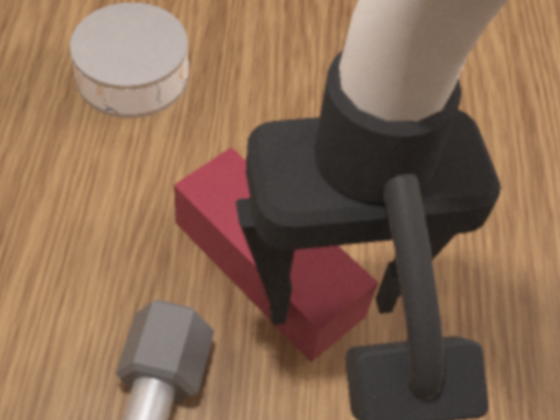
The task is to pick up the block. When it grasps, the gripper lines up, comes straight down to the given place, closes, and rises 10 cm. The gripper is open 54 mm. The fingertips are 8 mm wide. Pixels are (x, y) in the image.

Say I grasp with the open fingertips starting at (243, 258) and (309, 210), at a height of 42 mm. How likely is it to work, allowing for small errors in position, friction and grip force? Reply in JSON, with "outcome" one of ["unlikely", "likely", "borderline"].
{"outcome": "borderline"}
